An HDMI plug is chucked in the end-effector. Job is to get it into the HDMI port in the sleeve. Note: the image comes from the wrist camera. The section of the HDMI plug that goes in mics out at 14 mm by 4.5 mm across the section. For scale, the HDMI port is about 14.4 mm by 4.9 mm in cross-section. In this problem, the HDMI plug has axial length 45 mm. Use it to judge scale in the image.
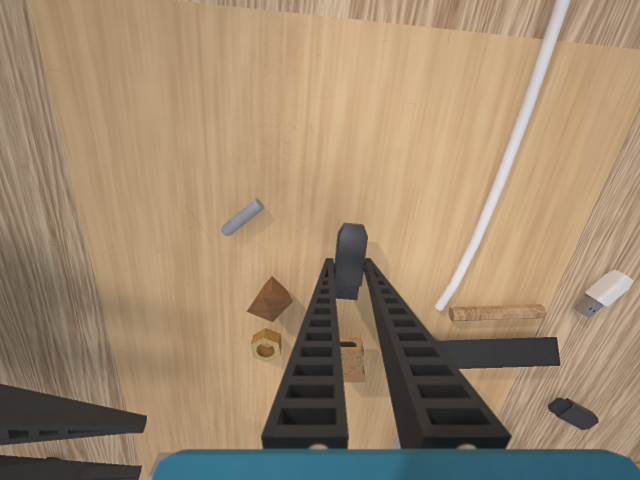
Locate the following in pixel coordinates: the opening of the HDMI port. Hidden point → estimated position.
(345, 344)

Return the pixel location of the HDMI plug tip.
(345, 298)

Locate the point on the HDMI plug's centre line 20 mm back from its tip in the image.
(348, 265)

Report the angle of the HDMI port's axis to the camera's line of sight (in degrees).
47.9

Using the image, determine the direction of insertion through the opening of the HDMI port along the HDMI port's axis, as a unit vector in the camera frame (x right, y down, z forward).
[0.00, 0.92, 0.39]

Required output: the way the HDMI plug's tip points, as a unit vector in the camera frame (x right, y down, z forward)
[-0.09, 0.97, 0.21]

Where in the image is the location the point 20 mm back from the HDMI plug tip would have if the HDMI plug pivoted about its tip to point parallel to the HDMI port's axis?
(346, 268)

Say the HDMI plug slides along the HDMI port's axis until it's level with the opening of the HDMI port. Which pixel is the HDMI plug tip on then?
(343, 344)

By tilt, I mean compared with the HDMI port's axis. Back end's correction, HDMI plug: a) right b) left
b

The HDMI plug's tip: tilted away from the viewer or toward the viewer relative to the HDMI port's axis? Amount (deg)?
10.7 degrees toward

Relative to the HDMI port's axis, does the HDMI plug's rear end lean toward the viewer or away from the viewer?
Away
